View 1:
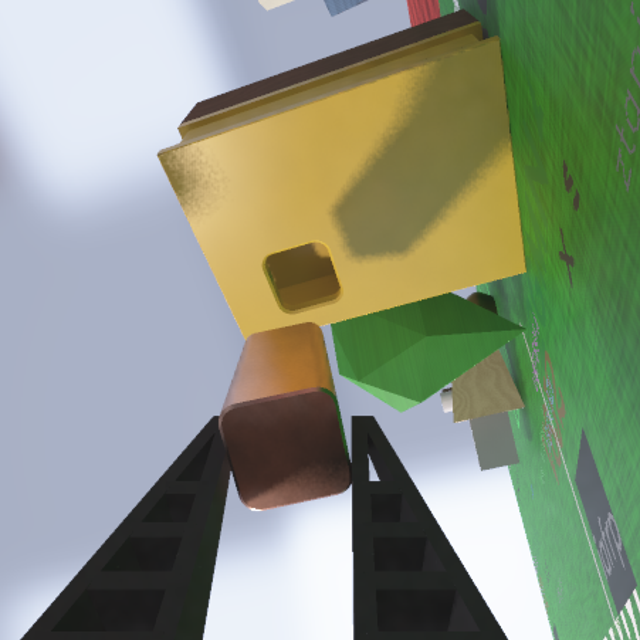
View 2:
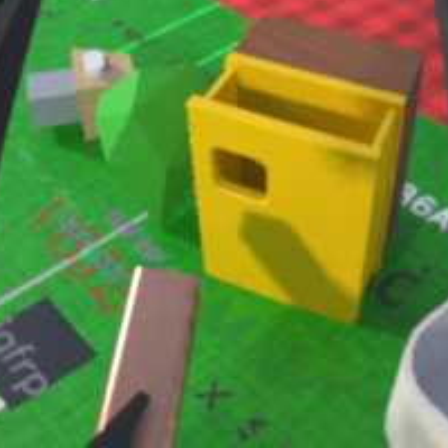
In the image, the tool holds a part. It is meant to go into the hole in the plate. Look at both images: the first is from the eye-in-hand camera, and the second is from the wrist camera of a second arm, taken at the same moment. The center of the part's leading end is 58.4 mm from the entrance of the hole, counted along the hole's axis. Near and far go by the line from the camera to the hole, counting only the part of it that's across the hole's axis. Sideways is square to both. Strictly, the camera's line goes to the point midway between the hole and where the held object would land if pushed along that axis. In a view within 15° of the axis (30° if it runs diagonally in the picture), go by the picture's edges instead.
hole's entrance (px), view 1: [303, 278]
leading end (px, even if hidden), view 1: [289, 365]
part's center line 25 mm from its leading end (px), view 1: [289, 390]
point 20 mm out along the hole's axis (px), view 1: [300, 305]
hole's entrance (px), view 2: [238, 176]
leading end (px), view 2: [169, 283]
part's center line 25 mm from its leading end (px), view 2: [155, 349]
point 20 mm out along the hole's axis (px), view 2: [215, 209]
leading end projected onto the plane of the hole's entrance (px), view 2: [243, 177]
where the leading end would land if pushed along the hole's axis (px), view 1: [300, 274]
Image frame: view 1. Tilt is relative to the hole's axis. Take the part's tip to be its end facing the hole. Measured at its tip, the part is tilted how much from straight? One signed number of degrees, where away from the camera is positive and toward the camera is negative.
+20°
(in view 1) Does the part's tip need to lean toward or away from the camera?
It needs to lean toward the camera.
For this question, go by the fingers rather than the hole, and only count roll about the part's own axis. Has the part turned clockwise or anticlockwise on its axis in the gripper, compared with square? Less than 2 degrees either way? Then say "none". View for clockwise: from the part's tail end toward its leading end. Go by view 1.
anticlockwise
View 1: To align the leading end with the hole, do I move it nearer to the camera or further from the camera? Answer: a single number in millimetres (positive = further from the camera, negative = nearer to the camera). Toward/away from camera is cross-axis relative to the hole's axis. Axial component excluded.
+1.7
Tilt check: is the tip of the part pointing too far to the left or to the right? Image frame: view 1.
left
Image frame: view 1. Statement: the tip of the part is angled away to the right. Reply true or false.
false
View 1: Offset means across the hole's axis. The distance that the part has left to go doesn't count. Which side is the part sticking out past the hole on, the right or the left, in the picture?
left
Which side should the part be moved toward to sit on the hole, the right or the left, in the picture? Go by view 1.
right
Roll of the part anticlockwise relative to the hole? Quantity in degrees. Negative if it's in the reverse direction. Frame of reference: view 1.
-7
